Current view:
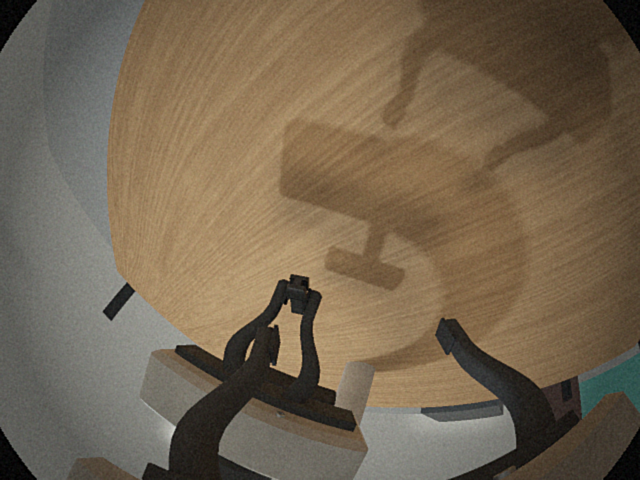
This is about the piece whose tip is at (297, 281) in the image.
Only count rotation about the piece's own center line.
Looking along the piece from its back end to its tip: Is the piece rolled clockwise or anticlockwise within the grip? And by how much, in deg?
clockwise, 9°
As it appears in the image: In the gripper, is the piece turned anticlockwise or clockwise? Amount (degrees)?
anticlockwise, 9°
